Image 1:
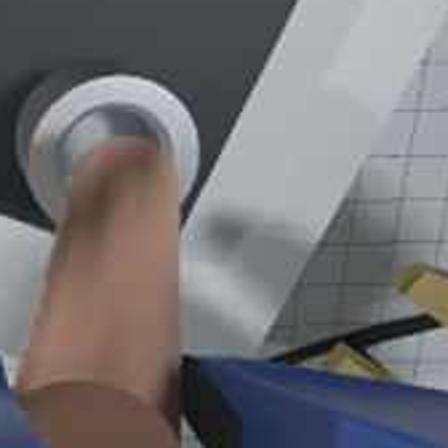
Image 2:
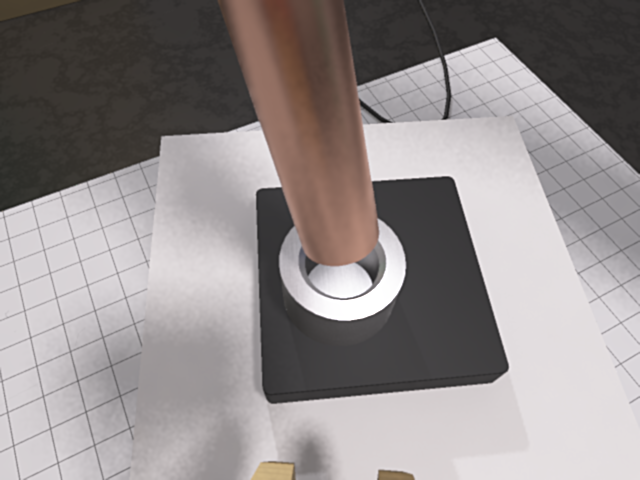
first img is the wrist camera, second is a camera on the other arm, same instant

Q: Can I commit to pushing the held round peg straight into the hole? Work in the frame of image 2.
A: Not yet. Swing the held round peg's tail end 13.4° to the right and 10.3° nearer to the camera, pivoting on its leading end. Move the held round peg 1.5 mm to the right. Then guide it straight in.
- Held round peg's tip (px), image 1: [124, 185]
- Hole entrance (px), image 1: [113, 161]
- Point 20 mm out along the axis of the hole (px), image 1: [135, 186]
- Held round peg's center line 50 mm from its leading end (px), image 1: [108, 299]
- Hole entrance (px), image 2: [342, 259]
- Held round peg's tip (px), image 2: [339, 235]
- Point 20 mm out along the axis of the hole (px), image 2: [346, 225]
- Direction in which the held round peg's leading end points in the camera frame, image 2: [0.19, 0.66, 0.73]
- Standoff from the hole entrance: 14.5 mm
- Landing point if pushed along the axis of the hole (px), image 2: [337, 259]
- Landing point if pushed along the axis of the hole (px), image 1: [109, 166]
